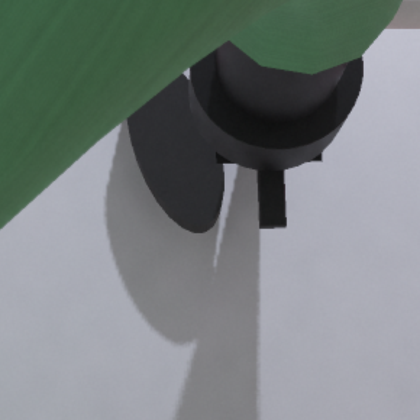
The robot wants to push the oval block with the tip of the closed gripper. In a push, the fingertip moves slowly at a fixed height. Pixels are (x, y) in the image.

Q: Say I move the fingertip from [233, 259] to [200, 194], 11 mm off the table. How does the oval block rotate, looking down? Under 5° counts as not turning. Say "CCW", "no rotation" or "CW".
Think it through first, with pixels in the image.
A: In the image, it goes mostly up.
The center of mass is at [174, 143].
The push's line passes through the center of mass.
Pushing up, through the center of mass, slides it with almost no turn.
Answer: no rotation
